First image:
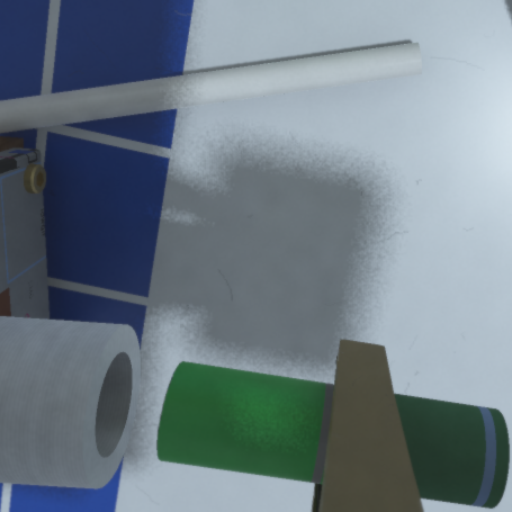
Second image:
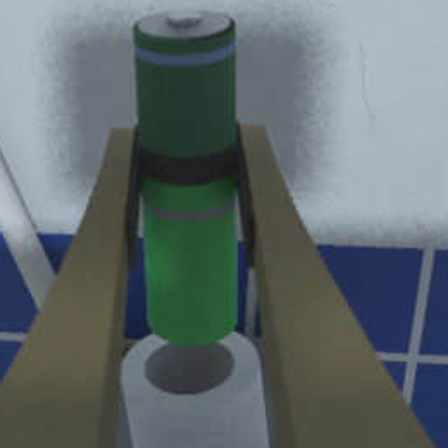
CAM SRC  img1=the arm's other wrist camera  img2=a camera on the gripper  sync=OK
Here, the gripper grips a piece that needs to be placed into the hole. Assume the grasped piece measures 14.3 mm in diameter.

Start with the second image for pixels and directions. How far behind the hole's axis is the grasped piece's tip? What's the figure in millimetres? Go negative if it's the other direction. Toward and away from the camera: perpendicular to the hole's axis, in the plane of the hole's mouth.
1.3
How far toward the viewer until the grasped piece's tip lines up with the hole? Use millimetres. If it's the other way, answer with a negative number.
1.3
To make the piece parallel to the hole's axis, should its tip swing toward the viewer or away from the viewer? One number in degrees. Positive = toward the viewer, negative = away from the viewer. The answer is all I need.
1
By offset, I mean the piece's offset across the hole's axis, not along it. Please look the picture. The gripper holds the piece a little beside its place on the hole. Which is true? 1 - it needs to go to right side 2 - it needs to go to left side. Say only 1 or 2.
2
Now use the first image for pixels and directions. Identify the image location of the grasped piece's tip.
(170, 409)
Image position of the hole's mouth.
(115, 403)
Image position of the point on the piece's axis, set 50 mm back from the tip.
(495, 457)
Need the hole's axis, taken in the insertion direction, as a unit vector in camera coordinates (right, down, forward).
[-1.00, -0.07, -0.03]
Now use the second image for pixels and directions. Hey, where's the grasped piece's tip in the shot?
(192, 320)
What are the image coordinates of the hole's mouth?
(189, 365)
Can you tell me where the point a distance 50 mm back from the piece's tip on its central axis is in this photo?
(183, 23)
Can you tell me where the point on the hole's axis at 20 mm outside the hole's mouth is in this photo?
(173, 260)
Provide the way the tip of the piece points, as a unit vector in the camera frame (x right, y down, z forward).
[0.07, 0.91, 0.40]
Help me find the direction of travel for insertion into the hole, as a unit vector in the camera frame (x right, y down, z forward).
[0.16, 0.91, 0.39]
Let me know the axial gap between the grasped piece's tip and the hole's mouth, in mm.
7.6 mm
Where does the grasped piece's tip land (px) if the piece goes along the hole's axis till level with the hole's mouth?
(197, 359)
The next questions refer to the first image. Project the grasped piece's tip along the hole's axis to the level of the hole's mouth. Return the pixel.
(119, 406)
